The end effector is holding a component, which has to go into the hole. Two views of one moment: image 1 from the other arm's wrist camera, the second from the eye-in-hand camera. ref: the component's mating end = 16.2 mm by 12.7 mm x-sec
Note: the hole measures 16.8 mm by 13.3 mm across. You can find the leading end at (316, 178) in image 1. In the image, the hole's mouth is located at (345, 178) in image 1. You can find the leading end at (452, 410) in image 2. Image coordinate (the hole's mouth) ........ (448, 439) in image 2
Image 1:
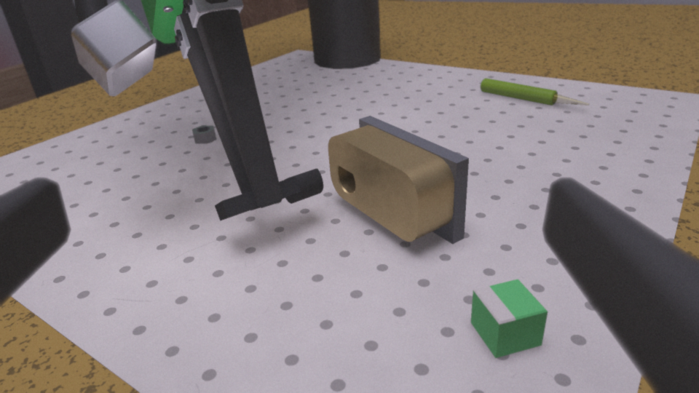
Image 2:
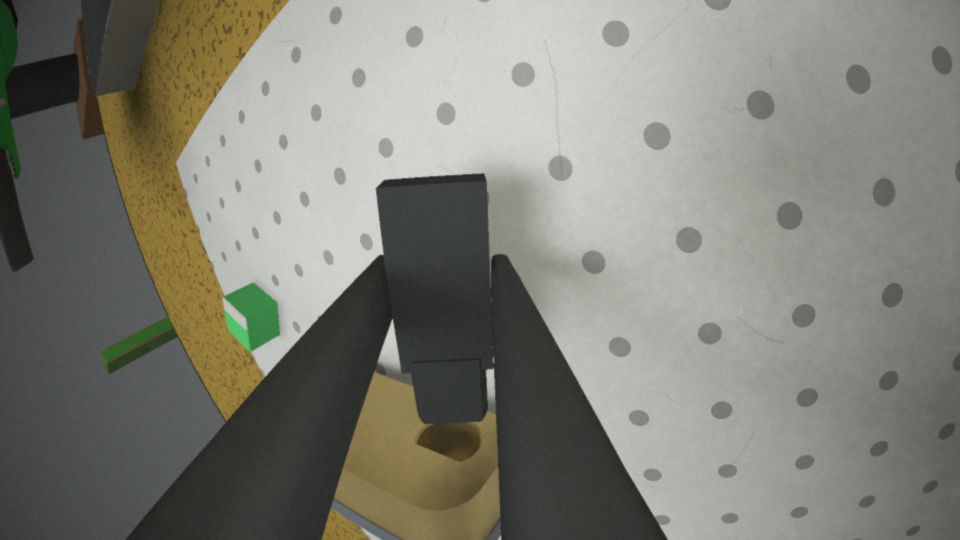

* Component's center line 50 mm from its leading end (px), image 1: (225, 209)
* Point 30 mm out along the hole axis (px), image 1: (296, 196)
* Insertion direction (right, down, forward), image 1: [0.82, -0.33, 0.47]
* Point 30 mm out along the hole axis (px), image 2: (433, 344)
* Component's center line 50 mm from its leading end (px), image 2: (433, 192)
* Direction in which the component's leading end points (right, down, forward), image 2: [0.04, 0.92, 0.39]
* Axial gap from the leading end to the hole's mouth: 15.0 mm
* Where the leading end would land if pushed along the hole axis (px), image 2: (459, 453)
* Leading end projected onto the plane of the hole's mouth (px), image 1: (339, 169)

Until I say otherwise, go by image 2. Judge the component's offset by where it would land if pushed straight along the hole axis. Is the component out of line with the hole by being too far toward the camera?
Yes

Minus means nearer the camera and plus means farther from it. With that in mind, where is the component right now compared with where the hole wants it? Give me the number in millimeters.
-5.8 mm

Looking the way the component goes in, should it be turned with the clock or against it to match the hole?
With it

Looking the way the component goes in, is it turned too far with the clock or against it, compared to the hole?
Against it

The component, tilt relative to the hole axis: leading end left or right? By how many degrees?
Left, 1 degree
